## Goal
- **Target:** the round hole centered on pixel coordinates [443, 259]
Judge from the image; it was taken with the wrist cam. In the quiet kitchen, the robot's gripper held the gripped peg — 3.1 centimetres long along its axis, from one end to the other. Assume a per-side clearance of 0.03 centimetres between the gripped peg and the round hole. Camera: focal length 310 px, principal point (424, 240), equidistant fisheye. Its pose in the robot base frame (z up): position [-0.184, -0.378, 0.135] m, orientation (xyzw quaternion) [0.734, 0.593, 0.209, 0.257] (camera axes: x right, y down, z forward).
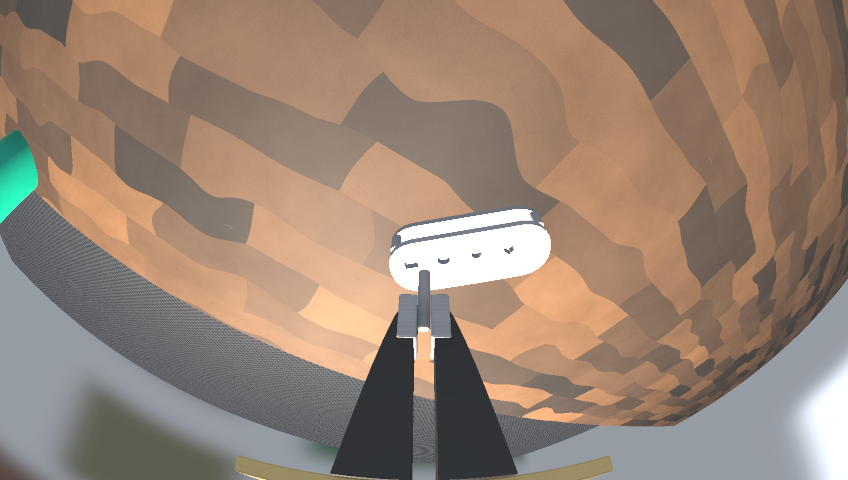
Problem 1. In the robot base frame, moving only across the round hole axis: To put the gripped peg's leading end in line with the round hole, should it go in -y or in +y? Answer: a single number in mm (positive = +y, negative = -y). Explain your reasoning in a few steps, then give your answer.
Move right ≈ 9.8 mm, along [0.16, 0.99, 0.00]
Move away from the camera ≈ 3.6 mm, along [0.99, -0.16, 0.00]
y: 9.8 × 0.99 + 3.6 × -0.16 = 9.1 mm
Answer: 9.1

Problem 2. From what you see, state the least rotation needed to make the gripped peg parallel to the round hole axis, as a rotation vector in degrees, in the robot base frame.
[-2, -5, 0]

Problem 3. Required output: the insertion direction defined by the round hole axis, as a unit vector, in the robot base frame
[0.00, 0.00, -1.00]

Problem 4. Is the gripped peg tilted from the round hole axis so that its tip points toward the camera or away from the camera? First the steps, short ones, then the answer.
If it were straight, the gripped peg would be seen about 45° from end-on
It's seen about 50° from end-on
Its back end leans 50 - 45 = 5° away from the camera, so its tip points toward the camera
Answer: toward

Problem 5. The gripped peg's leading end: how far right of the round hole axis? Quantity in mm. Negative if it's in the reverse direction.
-9.8

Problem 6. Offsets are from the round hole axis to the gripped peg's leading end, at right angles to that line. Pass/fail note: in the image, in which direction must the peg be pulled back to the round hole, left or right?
Right

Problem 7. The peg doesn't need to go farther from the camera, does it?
Yes, it does.

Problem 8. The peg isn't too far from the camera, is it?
No, it isn't.

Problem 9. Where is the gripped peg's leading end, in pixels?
(424, 272)

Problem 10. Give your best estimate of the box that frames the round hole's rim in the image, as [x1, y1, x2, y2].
[437, 255, 449, 264]

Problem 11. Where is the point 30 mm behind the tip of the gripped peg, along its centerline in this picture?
(423, 326)

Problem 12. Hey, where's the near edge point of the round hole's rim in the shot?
(443, 255)

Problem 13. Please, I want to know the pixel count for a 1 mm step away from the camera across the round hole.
1.4

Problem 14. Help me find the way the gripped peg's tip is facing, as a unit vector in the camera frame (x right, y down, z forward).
[0.01, -0.69, 0.72]

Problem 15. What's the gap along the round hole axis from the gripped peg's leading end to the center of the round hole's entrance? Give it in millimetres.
12.3 mm

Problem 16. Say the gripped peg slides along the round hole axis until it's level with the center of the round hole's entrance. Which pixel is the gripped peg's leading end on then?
(424, 255)
